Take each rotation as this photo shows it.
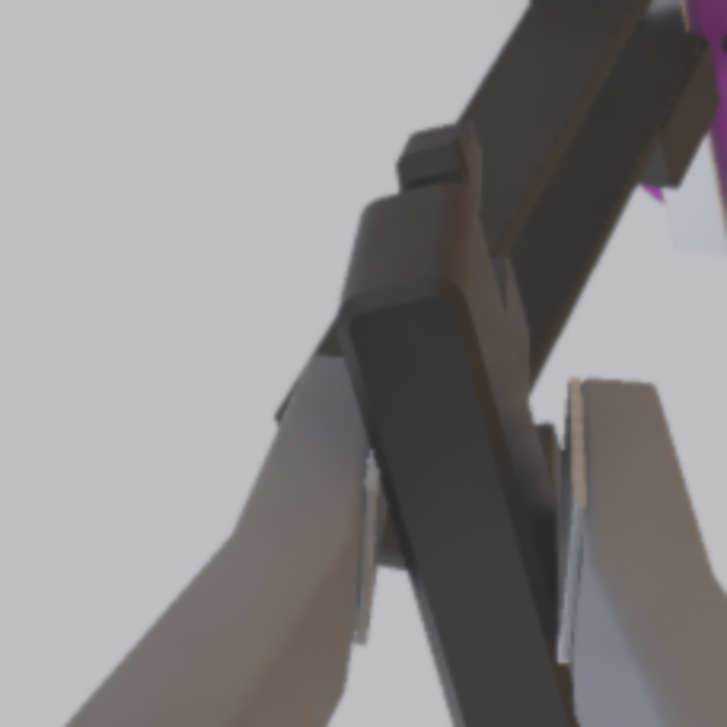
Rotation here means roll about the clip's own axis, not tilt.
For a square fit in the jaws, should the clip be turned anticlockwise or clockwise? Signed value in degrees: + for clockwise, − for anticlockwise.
19
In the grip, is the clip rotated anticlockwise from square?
Yes
